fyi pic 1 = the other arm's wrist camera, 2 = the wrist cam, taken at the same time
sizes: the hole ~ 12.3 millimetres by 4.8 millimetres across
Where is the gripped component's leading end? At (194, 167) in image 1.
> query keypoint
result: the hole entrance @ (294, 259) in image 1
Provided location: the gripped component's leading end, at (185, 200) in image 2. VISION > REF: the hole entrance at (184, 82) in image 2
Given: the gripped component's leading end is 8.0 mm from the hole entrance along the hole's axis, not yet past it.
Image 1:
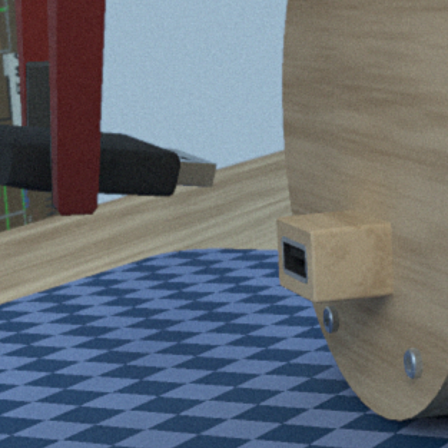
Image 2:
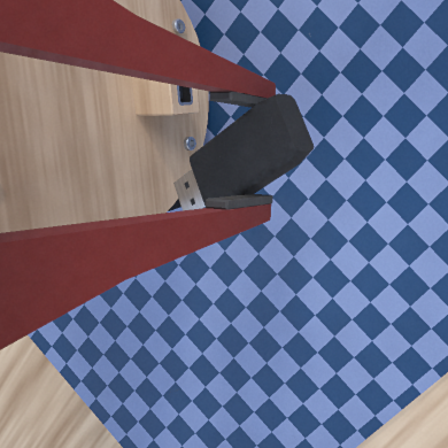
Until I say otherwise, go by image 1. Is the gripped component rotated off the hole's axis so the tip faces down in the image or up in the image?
down
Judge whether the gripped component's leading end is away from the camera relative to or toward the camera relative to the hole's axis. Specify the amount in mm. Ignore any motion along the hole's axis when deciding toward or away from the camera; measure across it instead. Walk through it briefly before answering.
Image 1: tip at (194, 167), hole at (294, 259)
Image 2: tip at (185, 200), hole at (184, 82)
Let g be the gap along the axis, d the offset away from image 1's camera, and s the offset downward in image 1
s ≈ -18.1 mm
In image 1 it looks 17.1 mm out along the axis: 0.96 g + 0.29 d + 0.01 s = 17.1
In image 2 it looks 34.8 mm across the axis (down is positive): 0.99 d - 0.13 s = 34.8
Solving: g = 8.1 mm, d = 32.8 mm
Final answer: 32.8 mm away
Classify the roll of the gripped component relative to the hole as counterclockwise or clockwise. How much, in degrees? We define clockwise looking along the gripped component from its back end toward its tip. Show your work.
Across its tip, its midline runs from (191, 179) to (196, 156)
Matched to the hole, that would run from (193, 179) to (195, 155)
So it's rolled about 10° clockwise
Final answer: 10° clockwise
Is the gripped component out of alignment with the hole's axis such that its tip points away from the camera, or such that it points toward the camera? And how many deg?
30° away
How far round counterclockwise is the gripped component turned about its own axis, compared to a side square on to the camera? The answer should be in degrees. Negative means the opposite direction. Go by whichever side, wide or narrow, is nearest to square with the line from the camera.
-12
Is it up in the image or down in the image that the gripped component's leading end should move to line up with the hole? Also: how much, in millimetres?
18.1 mm down
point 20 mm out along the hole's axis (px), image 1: (182, 271)
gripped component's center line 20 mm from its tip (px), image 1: (114, 163)
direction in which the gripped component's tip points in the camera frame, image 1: [0.71, -0.05, 0.70]
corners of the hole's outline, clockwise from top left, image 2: (176, 63), (187, 63), (191, 101), (180, 102)
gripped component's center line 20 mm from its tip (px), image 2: (225, 171)
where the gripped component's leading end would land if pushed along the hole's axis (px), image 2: (163, 199)
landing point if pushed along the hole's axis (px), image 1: (234, 164)
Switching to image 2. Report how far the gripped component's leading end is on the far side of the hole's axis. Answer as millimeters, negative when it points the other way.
-8.7
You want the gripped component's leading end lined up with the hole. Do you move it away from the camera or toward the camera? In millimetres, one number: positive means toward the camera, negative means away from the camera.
-8.7
